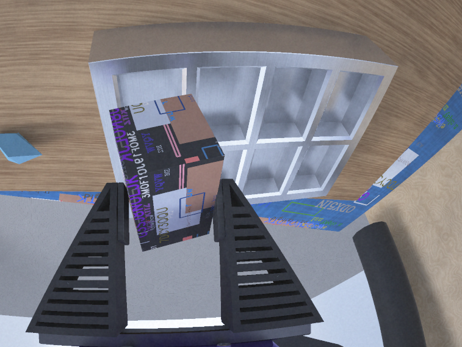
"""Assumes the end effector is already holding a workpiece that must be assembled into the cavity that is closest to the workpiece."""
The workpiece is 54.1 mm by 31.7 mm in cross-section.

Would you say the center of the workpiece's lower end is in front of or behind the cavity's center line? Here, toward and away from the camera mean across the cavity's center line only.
in front
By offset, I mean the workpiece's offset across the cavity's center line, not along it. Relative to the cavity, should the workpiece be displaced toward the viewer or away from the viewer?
Away from the viewer
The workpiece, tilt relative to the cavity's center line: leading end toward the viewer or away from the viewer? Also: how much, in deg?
toward, 1 deg
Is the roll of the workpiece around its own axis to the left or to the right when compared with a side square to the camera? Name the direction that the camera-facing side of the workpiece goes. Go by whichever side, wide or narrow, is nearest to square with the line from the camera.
right
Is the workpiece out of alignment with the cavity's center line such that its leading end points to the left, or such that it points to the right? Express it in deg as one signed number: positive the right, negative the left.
-9
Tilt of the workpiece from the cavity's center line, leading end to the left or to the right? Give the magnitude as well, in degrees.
left, 9 deg
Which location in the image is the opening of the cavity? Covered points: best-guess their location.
(152, 115)
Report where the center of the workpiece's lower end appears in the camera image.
(154, 149)
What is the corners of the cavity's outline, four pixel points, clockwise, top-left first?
(116, 77), (182, 71), (181, 147), (128, 152)
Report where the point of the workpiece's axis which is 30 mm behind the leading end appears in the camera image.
(174, 205)
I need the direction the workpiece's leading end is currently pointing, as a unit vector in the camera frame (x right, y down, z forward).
[-0.28, -0.82, 0.49]
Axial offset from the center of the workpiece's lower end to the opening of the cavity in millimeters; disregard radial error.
39.4 mm
